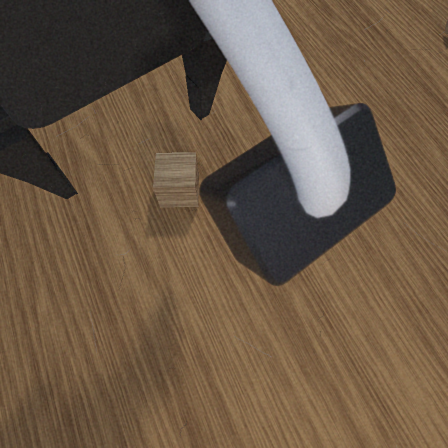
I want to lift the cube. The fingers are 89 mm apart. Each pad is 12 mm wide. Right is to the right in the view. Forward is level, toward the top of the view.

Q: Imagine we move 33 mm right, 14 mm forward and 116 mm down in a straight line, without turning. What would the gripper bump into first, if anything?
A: The table
